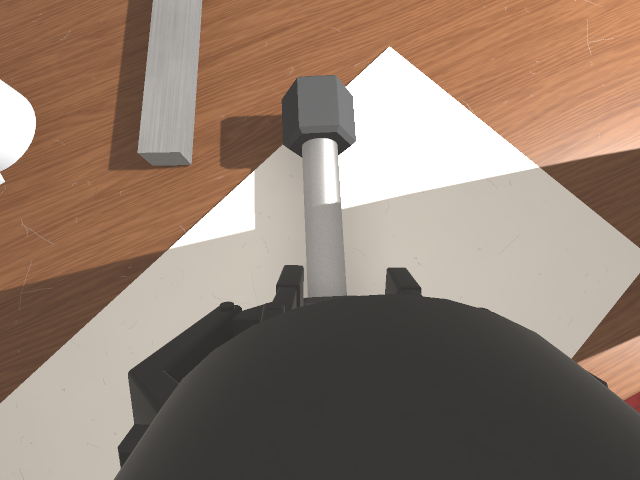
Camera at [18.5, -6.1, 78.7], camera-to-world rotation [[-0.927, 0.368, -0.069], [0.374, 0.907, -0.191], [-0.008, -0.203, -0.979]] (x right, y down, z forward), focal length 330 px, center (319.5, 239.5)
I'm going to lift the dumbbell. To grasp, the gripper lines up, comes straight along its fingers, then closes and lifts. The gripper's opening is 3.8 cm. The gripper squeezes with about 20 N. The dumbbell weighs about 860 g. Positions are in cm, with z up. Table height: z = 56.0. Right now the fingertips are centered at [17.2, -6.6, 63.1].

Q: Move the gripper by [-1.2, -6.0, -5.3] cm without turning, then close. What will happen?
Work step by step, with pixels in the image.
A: Open fingertips: [291, 200] and [348, 202]
Their height above the table: 1.8 cm
Way in: clear.
The fingers overlap it by 2.1 cm from their tips.
Width at the pads: 2.5 cm
Once gripped, the pads press on it about 5° from head-on.
Weight: about 860 g
Center of mass: [323, 218]
The pads can hold that.
Answer: It's held firmly, and lifts cleanly.

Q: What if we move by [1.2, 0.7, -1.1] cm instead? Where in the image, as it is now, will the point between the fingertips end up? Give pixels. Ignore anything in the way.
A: [325, 311]

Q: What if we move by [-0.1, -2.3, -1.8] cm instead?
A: [327, 247]

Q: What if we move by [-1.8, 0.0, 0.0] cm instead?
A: [380, 272]

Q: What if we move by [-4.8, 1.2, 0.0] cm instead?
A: [447, 274]
